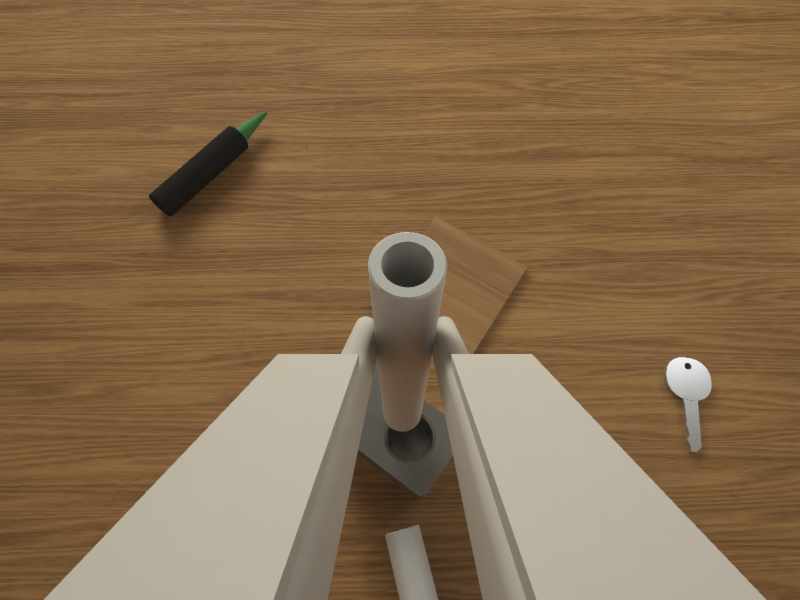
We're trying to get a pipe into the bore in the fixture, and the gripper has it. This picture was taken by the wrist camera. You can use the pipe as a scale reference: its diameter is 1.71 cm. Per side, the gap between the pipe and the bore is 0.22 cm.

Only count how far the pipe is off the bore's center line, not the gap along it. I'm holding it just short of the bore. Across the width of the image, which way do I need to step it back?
To the right.
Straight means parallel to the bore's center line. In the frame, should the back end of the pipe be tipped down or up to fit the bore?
down
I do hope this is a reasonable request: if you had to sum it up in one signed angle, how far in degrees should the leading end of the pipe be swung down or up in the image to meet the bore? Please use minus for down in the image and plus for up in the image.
+2°
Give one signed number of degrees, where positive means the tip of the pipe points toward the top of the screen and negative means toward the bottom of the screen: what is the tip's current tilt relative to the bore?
-2
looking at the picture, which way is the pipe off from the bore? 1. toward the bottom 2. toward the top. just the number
2
